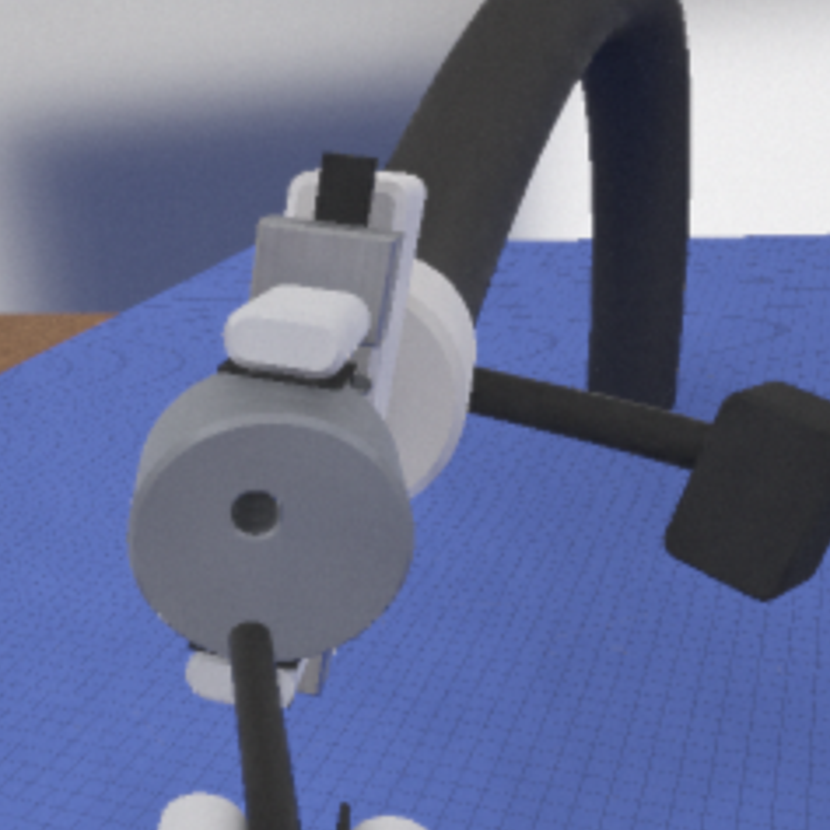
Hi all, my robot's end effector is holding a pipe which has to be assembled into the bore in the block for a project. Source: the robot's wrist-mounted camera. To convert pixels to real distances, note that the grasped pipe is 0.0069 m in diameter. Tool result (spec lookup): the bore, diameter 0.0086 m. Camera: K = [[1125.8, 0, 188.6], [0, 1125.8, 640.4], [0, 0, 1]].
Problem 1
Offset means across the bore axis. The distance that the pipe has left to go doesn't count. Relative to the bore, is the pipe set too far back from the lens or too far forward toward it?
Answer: Too far back from the lens, 6.7 mm.

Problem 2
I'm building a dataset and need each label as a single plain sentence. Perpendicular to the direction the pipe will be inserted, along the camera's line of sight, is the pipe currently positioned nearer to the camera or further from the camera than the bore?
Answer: It is positioned further from the camera.

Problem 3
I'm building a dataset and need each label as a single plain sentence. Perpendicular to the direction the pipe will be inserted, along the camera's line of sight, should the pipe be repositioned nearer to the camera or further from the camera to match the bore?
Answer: It should be repositioned nearer to the camera.

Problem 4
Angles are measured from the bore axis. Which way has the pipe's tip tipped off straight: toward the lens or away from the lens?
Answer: Toward the lens, by 2°.

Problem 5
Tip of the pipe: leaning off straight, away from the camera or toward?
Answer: Toward

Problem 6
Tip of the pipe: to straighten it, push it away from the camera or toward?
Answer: Away

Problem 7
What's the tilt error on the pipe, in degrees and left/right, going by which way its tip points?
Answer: 5° left
